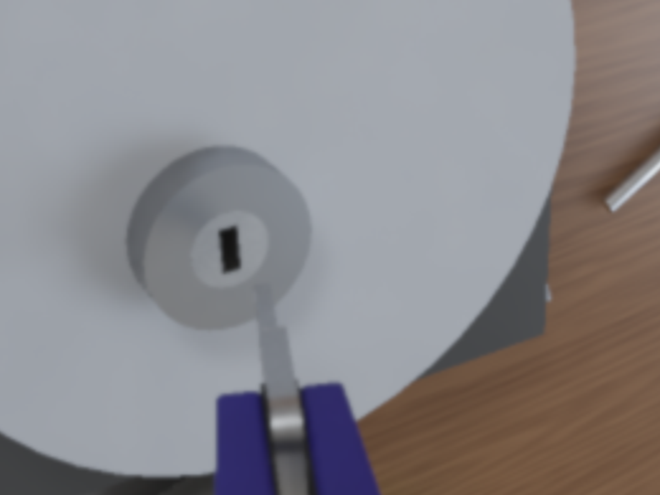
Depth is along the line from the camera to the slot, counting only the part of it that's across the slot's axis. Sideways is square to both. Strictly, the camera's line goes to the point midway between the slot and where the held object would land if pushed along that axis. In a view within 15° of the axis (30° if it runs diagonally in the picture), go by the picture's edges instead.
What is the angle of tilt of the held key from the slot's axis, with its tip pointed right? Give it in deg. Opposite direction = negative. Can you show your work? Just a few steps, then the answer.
Tip at (262, 293)
30 mm back along its center line: (280, 412)
If it were straight, that would be at (358, 396)
The difference has a component of 67.4 px left
At about 7.59 px/mm, that's 67.4 / 7.59 = 8.9 mm
Its tail end leans asin(8.9 / 30) = 17° that way, so its tip points right
Answer: 17
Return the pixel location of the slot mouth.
(229, 249)
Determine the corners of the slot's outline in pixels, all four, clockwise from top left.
(218, 230), (237, 224), (241, 268), (222, 274)
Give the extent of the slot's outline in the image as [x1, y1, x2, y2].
[218, 224, 241, 274]
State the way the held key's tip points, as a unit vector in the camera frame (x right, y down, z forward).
[-0.09, -0.51, 0.86]
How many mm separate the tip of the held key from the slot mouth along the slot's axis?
11.8 mm
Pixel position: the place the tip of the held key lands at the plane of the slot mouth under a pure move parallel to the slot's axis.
(230, 259)
